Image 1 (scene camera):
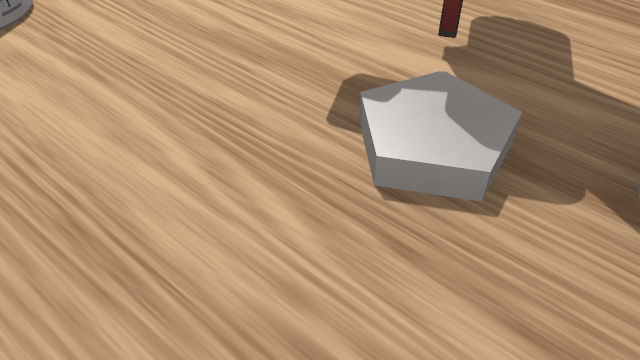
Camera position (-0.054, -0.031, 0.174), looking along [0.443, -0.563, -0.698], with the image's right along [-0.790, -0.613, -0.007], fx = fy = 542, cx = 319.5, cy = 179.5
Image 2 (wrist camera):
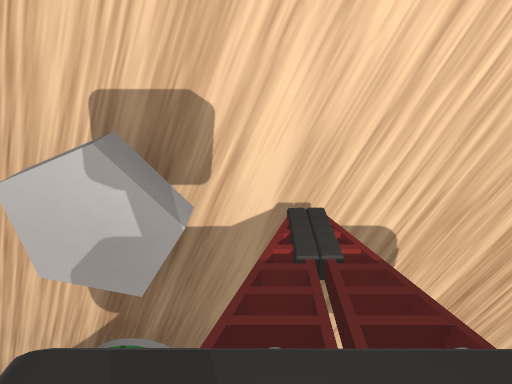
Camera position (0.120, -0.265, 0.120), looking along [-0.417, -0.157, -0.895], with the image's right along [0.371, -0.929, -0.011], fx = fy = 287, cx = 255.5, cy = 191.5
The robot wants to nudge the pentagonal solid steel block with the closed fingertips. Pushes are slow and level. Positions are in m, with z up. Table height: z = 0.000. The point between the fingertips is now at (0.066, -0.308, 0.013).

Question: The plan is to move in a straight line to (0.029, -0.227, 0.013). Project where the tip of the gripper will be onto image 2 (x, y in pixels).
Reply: (105, 224)

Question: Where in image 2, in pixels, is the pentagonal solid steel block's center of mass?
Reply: (102, 221)

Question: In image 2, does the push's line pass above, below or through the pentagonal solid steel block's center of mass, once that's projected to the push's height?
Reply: Through it

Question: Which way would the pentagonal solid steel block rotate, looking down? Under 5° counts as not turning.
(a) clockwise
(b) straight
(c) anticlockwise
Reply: b
